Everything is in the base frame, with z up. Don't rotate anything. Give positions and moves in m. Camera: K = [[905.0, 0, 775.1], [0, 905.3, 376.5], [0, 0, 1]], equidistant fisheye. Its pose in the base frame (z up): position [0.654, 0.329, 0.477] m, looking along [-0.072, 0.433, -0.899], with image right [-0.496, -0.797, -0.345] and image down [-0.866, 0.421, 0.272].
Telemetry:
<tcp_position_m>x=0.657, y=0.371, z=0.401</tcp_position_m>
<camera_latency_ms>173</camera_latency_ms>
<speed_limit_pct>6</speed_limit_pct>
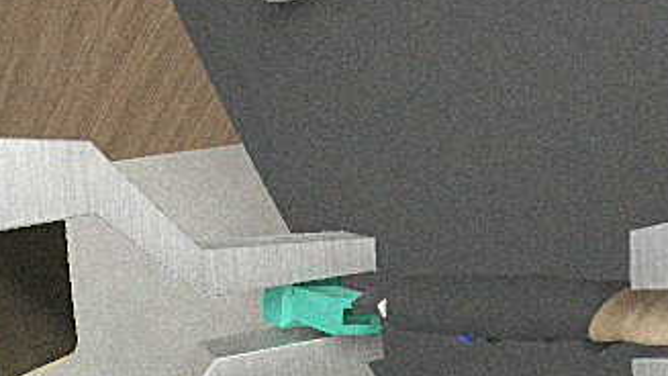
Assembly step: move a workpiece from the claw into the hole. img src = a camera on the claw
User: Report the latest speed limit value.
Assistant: 6%
